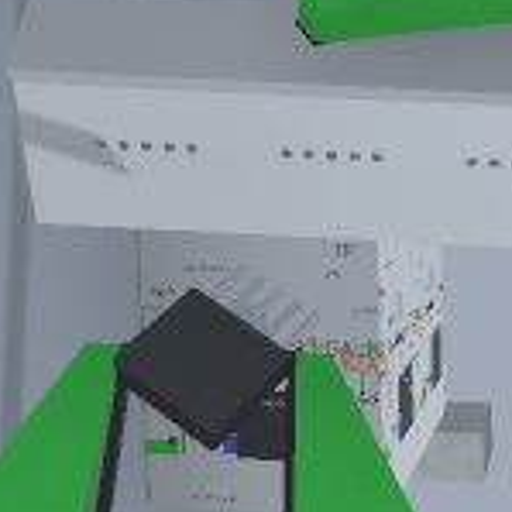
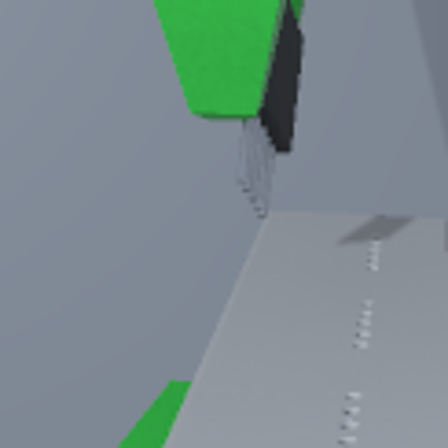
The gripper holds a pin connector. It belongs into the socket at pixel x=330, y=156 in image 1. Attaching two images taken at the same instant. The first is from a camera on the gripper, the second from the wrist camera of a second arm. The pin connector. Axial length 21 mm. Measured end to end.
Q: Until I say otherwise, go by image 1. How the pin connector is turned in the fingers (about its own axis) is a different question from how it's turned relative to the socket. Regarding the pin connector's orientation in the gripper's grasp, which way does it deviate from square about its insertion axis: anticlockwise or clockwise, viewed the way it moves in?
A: Clockwise
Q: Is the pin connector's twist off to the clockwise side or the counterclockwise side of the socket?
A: clockwise
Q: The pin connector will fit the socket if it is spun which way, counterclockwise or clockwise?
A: counterclockwise
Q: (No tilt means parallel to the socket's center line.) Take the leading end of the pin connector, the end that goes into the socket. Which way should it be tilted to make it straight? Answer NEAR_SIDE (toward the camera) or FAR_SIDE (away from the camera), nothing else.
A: NEAR_SIDE
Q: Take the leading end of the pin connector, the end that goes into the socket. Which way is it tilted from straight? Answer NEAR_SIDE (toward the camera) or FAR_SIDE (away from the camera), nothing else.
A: FAR_SIDE
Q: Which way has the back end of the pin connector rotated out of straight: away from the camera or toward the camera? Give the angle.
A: Toward the camera, 4°
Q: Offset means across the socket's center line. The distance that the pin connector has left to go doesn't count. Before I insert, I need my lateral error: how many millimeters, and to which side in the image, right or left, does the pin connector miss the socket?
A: 5 mm, left
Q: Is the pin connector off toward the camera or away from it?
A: away
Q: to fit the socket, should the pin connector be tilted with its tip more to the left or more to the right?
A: left
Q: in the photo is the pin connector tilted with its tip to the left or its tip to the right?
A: right
